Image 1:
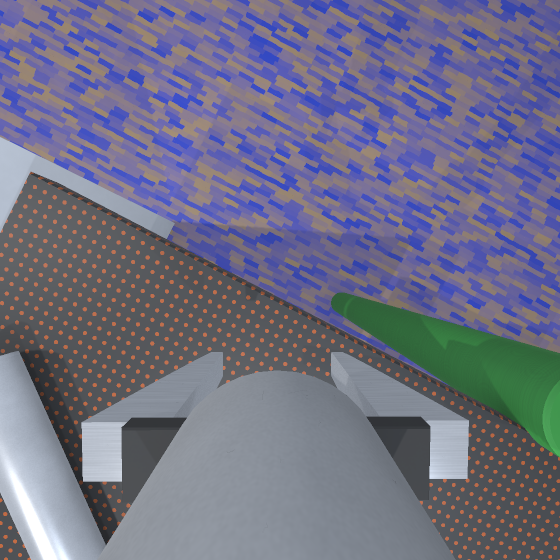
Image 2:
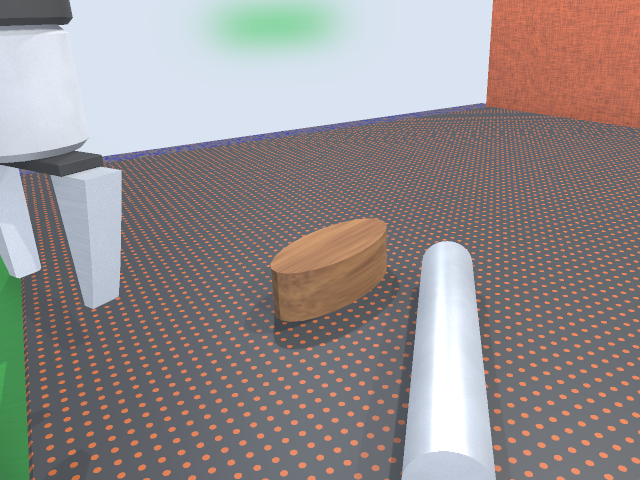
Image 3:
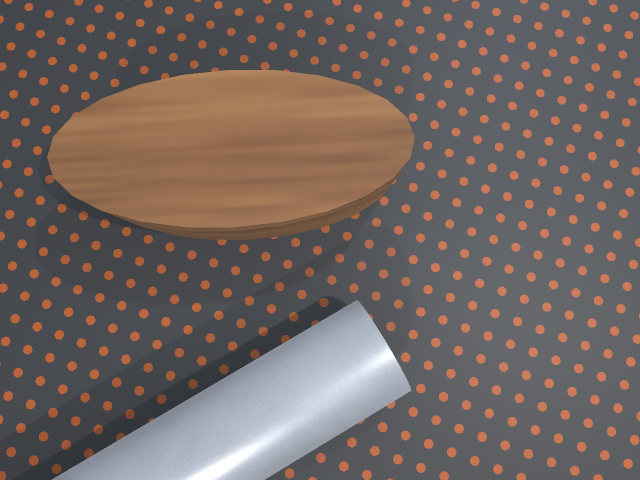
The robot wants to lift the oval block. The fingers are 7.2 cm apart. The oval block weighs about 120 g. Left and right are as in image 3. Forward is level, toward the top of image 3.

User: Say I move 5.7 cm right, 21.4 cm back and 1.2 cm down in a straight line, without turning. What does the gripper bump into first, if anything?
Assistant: Nothing
